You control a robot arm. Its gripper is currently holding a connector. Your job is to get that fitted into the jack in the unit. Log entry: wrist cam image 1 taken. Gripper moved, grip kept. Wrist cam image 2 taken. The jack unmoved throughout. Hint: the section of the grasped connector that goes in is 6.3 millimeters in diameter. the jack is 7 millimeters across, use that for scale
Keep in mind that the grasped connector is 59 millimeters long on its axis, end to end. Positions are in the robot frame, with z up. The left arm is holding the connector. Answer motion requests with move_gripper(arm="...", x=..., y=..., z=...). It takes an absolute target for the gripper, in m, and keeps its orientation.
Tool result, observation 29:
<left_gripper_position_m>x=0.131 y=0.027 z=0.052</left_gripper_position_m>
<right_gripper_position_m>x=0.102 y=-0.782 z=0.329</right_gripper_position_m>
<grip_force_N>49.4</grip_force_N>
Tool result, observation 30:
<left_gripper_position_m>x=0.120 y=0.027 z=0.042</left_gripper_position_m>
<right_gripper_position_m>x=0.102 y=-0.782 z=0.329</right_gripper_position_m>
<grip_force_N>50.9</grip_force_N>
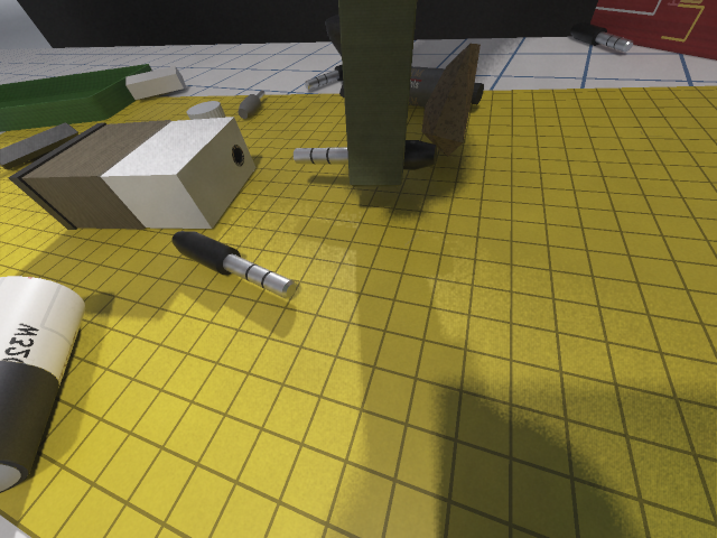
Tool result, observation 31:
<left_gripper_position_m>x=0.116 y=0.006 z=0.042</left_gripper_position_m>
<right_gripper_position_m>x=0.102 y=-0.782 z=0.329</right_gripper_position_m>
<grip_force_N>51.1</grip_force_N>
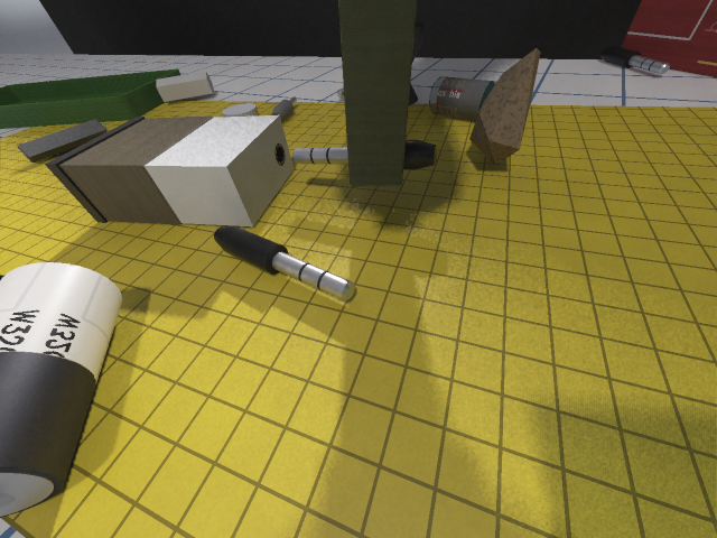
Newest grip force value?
51.1 N
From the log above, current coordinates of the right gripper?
x=0.102 y=-0.782 z=0.329
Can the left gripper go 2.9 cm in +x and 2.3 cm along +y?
move_gripper(arm="left", x=0.145, y=0.029, z=0.042)
